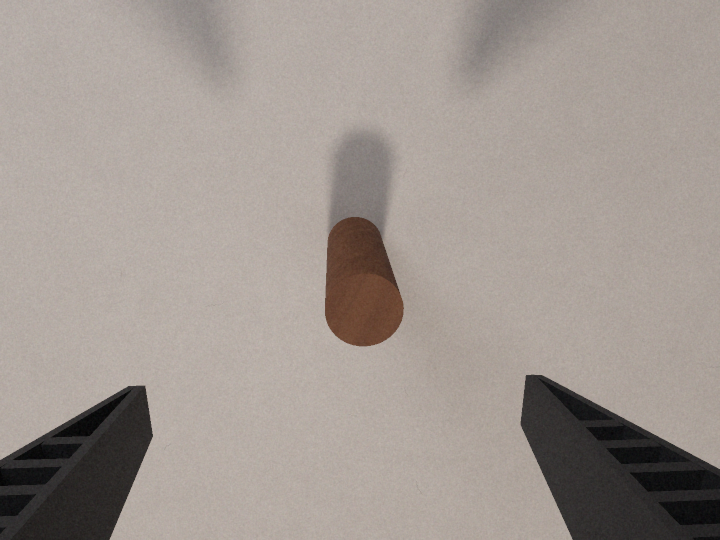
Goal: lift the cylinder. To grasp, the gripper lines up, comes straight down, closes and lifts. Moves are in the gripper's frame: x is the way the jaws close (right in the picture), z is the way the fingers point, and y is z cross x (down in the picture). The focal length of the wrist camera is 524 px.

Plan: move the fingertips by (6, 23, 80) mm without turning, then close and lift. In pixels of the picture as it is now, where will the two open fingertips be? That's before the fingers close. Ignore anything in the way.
(246, 339) and (460, 333)

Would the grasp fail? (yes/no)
yes
